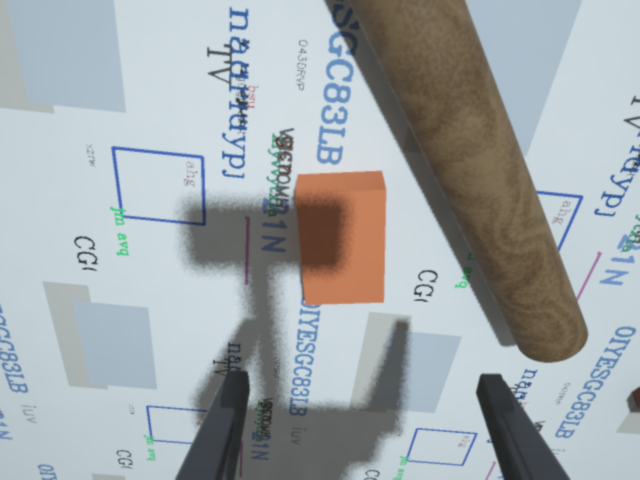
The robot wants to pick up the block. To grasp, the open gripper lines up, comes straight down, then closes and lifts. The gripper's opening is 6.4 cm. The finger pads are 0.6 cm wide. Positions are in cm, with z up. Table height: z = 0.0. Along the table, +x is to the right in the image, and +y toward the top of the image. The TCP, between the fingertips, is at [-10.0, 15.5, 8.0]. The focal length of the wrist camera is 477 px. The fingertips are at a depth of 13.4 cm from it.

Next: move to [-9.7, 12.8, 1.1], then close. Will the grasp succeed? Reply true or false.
false

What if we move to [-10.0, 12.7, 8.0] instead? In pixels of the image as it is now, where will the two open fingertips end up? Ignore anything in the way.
[256, 442] and [461, 445]

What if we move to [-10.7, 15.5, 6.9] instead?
[230, 351] and [443, 354]

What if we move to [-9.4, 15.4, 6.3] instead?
[275, 341] and [480, 343]
